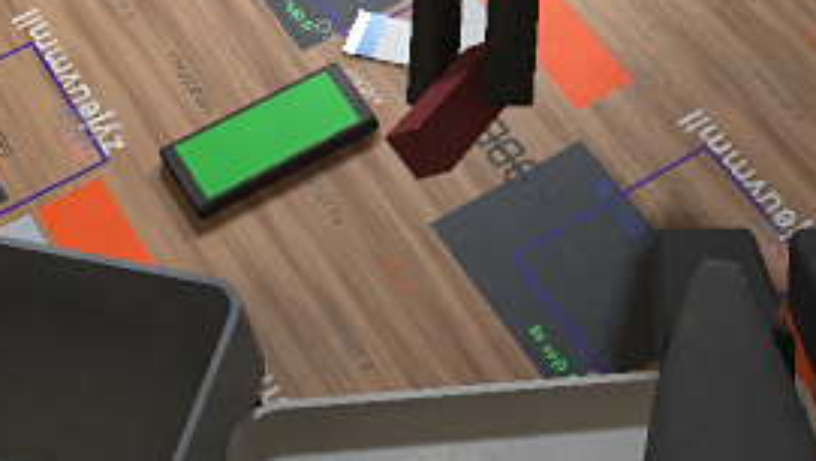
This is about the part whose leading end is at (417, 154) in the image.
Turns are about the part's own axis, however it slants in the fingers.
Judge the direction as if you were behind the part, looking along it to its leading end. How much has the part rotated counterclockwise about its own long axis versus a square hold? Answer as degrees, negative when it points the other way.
-13

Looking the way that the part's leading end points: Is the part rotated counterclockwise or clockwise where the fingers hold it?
Clockwise

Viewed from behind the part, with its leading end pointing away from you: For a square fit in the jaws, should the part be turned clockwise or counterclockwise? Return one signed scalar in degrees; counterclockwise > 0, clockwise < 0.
13
